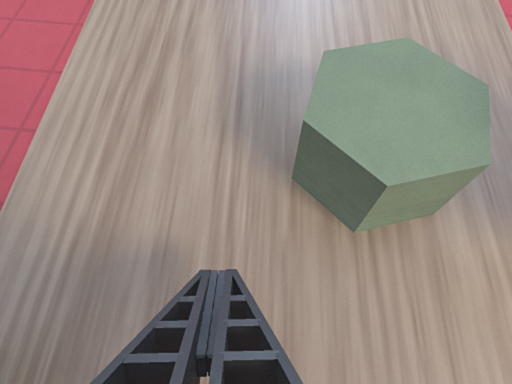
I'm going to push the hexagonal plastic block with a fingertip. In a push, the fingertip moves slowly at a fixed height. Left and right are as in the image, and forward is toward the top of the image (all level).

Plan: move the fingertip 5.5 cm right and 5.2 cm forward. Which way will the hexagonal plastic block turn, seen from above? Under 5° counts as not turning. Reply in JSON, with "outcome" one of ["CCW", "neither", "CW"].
{"outcome": "neither"}
